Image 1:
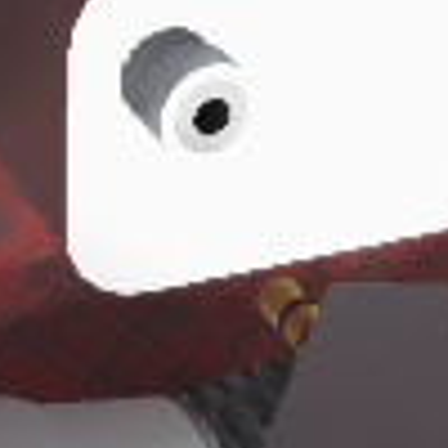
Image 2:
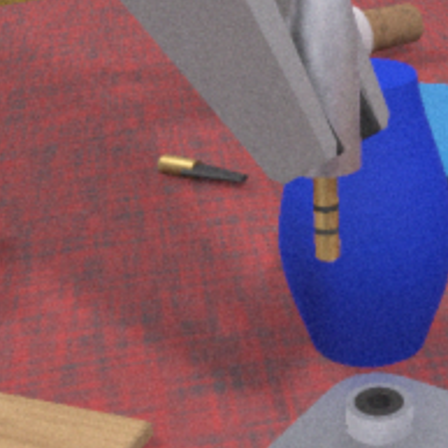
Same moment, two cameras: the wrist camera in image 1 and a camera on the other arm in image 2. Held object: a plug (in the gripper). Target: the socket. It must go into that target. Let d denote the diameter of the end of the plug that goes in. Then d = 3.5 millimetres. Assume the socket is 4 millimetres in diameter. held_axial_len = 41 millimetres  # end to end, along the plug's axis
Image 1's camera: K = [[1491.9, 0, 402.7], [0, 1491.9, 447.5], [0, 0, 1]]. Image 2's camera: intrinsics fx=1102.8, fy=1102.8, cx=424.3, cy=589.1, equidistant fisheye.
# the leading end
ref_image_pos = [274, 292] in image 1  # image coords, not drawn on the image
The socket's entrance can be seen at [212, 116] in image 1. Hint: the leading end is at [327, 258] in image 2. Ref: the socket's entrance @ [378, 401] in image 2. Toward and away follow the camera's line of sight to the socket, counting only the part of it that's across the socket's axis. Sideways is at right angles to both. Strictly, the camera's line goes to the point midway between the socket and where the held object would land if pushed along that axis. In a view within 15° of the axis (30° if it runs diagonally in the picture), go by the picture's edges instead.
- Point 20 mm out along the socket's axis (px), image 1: [319, 225]
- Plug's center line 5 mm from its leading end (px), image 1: [302, 322]
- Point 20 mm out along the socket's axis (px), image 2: [376, 290]
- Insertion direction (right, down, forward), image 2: [-0.01, 0.70, 0.71]
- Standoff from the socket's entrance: 24.7 mm
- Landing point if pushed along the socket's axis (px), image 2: [334, 397]
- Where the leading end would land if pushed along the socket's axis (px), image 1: [144, 149]

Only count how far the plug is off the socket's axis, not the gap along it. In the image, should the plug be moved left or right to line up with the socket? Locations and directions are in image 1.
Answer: Right
